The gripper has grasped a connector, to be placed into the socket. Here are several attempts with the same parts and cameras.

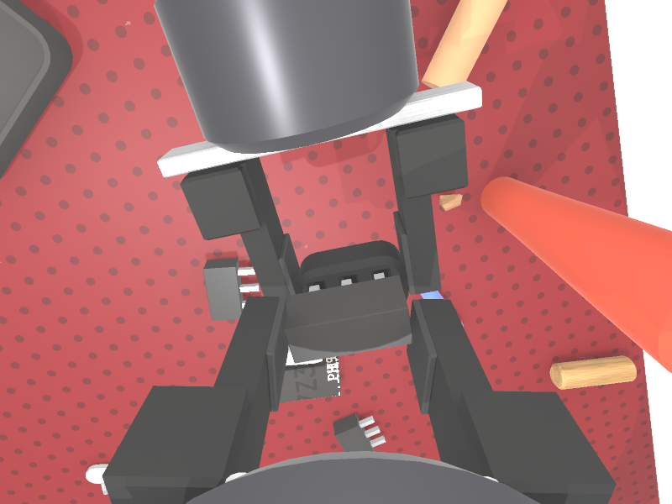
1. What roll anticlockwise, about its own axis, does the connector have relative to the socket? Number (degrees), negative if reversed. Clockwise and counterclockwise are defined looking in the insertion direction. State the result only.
0
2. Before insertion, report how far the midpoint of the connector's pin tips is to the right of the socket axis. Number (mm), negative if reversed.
-0.8
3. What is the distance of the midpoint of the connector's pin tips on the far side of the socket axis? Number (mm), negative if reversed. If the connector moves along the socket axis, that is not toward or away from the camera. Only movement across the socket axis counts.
-0.2
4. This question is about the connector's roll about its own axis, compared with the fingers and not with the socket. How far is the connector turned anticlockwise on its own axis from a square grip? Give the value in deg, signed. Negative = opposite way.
13
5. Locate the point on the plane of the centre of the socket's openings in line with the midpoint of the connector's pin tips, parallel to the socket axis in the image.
(347, 283)

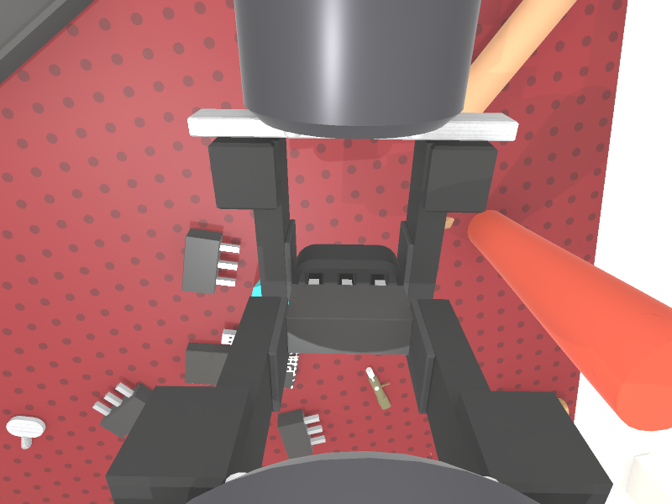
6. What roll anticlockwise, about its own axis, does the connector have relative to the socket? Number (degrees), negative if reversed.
0
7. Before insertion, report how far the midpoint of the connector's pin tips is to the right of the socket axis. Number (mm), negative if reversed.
0.0
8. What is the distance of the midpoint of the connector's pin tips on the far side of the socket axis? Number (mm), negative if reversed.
0.0
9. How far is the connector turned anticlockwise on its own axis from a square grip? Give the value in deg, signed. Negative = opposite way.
0
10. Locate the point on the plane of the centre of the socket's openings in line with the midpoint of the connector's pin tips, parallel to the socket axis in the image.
(346, 281)
